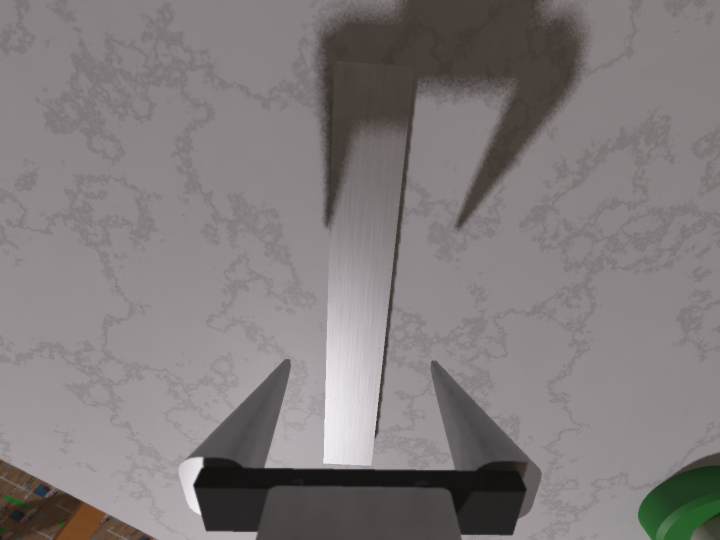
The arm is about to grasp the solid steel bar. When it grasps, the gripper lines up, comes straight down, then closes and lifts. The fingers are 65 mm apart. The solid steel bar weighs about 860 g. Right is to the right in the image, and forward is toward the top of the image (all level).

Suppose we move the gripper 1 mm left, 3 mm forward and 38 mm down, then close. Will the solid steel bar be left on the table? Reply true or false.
false

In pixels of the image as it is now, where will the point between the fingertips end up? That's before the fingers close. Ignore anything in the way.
(358, 316)
